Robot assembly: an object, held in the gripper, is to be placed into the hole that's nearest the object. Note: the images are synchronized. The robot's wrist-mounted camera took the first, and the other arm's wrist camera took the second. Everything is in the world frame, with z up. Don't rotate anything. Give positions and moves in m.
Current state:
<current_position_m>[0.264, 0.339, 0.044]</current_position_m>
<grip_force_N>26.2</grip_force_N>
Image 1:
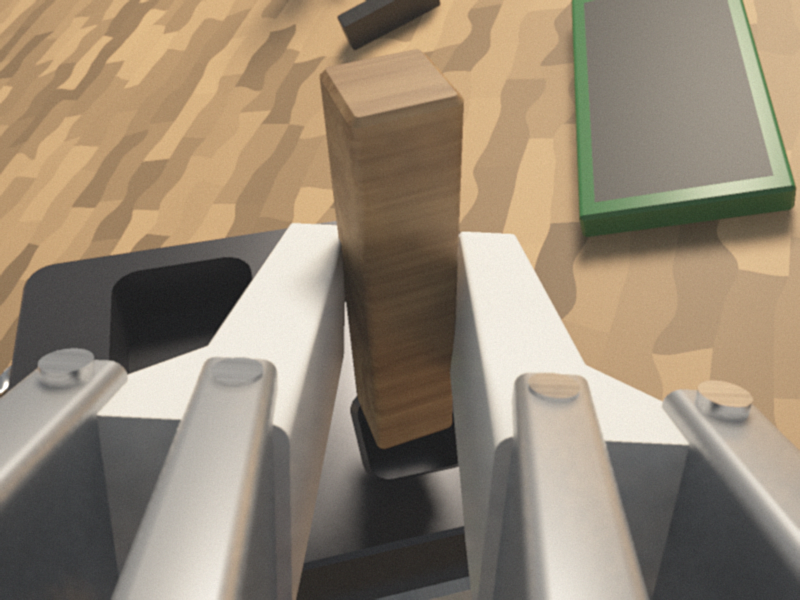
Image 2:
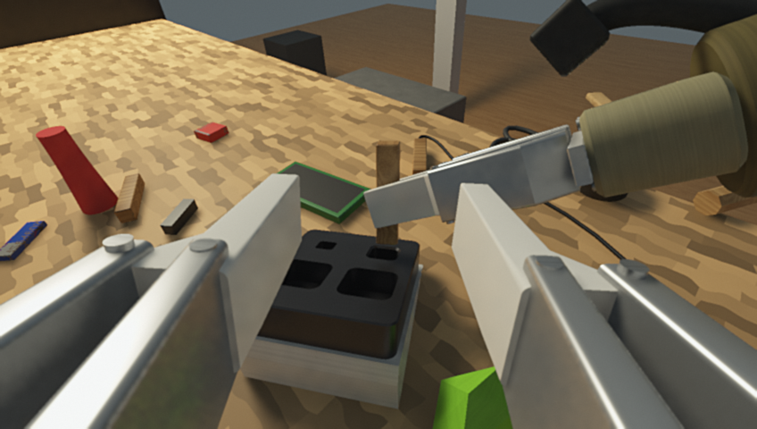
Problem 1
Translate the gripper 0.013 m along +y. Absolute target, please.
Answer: [0.264, 0.352, 0.044]
